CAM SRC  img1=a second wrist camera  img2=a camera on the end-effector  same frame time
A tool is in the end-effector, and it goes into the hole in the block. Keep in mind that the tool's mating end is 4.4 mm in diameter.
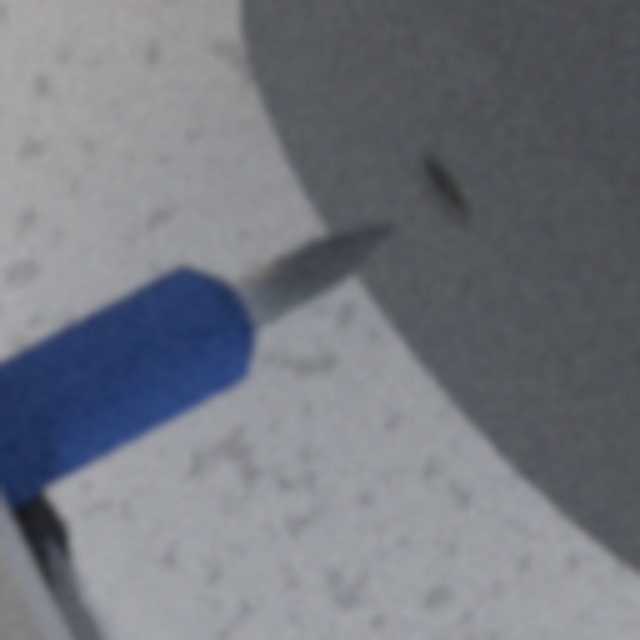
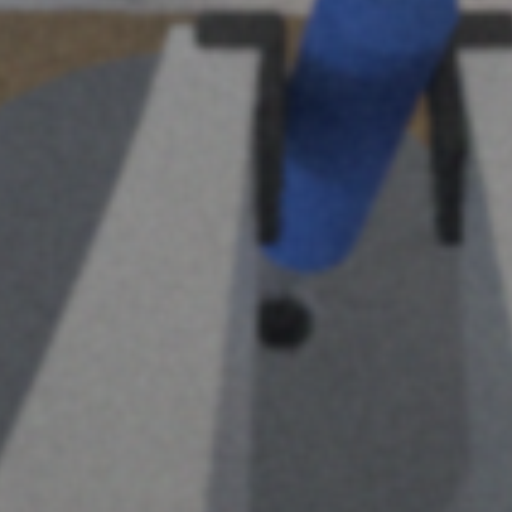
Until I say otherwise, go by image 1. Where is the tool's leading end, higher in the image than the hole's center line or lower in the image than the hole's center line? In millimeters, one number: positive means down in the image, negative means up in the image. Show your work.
Leading end at [395, 225], hole at [437, 185]
Gap along the axis ≈ 4.4 mm
Pushed straight in, it lands at [440, 193]
Its miss has a component of 8.1 px down in the image
Scale that way ≈ 13.0 px/mm
Offset = 8.1 / 13.0 = 0.6 mm
Final answer: 0.6
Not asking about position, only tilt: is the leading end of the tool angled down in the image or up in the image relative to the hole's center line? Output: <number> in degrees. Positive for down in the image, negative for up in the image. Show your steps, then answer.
Leading end at [395, 225]
30 mm back along its center line: [60, 404]
If it were straight, that would be at [79, 449]
The difference has a component of 47.2 px up in the image
At about 13.22 px/mm, that's 47.2 / 13.22 = 3.6 mm
Its tail end leans asin(3.6 / 30) = 7° that way, so its leading end points down in the image
Final answer: 7
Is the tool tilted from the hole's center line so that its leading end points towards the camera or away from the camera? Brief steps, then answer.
If it were straight, the tool would be seen about 74° from end-on
It's seen about 65° from end-on
Its tail end leans 74 - 65 = 9° towards the camera, so its leading end points away from the camera
Final answer: away
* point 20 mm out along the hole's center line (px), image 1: [227, 335]
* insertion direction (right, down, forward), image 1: [0.82, -0.58, 0.02]
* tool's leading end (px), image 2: [274, 297]
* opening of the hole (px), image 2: [283, 318]
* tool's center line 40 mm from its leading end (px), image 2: [356, 83]
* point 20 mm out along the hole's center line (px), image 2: [278, 213]
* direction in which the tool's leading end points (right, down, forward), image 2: [-0.18, 0.58, 0.79]
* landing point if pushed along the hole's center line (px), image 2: [276, 318]
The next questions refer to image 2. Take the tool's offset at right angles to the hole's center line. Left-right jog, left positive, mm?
-0.7 mm
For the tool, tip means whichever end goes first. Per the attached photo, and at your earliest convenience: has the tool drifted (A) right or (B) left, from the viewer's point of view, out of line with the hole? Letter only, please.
B
